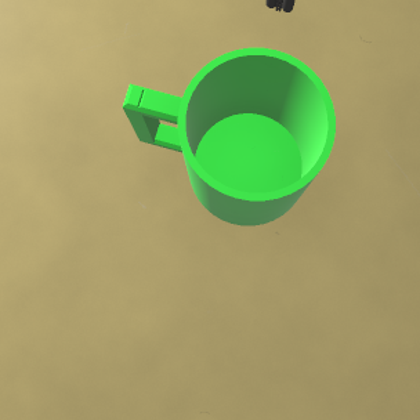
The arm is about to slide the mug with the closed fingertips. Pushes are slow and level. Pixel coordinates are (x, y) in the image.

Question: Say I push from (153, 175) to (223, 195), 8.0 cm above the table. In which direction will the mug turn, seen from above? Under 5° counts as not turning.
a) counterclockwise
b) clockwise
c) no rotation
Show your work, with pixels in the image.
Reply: In the image, it goes mostly right.
The center of mass is at (239, 147). Projected to the push's height, it's at (240, 131).
The push's line passes below the center of mass.
Pushing right, below the center of mass, turns it counterclockwise.
Answer: a
